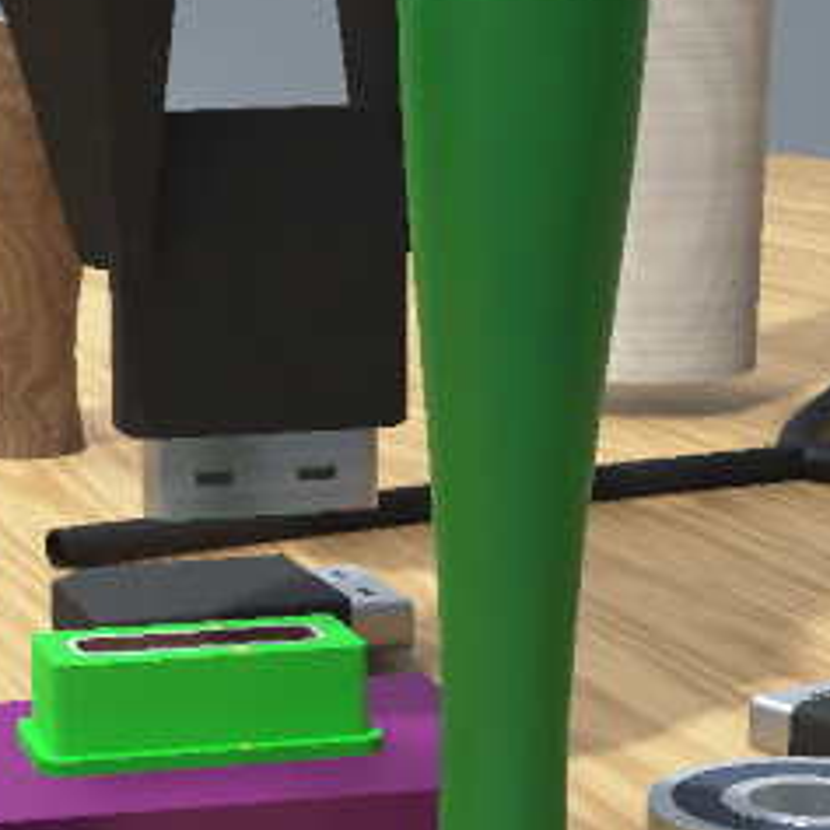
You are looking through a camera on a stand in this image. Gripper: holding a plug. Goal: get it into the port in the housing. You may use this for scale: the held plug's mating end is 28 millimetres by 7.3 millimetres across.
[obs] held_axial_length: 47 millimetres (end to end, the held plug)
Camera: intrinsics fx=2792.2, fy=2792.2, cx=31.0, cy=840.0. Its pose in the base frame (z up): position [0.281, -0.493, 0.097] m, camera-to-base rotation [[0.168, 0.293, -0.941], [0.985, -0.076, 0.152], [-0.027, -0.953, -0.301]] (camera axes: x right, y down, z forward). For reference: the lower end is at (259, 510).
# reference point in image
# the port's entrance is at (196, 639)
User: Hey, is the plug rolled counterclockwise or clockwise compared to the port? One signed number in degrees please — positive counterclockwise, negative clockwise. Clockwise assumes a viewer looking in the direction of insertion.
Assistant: -2
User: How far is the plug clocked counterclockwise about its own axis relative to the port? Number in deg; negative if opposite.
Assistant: -2
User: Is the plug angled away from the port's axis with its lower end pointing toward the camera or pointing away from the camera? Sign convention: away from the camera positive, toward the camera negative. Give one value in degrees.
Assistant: -1
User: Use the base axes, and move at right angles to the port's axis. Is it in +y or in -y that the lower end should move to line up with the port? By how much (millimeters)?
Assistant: -y, 9 mm
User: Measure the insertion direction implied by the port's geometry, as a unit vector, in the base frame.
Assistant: [0.00, 0.00, -1.00]
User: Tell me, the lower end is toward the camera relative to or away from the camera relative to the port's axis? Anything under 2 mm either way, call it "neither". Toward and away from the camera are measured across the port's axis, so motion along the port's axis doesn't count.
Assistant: away
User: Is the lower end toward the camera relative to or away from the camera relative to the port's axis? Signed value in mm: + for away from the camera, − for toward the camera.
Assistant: 8
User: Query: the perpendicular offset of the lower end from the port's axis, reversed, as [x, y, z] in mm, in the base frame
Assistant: [5.7, -9.2, 0.0]
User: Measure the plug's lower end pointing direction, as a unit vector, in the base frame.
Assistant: [0.02, 0.00, -1.00]
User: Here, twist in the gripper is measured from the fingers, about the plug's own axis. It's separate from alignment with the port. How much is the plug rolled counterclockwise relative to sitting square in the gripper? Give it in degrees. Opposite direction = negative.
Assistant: -17
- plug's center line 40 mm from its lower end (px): (257, 167)
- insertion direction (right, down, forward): [0.03, 0.95, 0.30]
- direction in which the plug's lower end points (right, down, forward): [0.03, 0.96, 0.28]
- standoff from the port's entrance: 14 mm
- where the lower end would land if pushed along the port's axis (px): (260, 624)
